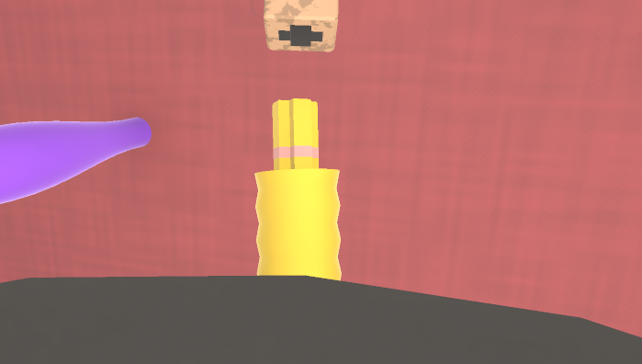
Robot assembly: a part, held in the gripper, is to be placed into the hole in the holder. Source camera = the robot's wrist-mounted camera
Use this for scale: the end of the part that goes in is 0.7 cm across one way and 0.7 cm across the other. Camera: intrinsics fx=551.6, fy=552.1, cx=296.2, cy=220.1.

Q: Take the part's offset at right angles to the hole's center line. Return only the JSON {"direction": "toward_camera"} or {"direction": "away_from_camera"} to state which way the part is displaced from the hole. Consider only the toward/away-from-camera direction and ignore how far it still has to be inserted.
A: {"direction": "away_from_camera"}

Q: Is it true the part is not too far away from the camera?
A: No

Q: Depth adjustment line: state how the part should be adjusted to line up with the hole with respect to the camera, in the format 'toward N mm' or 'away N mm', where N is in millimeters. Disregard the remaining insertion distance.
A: toward 3.3 mm

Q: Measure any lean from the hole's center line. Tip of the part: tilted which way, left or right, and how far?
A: 3.6° to the left

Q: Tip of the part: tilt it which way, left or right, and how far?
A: 3.6° to the right

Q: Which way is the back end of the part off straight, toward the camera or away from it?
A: Away from the camera, by 9.8°.

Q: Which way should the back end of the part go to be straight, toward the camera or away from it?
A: Toward the camera, by 9.8°.
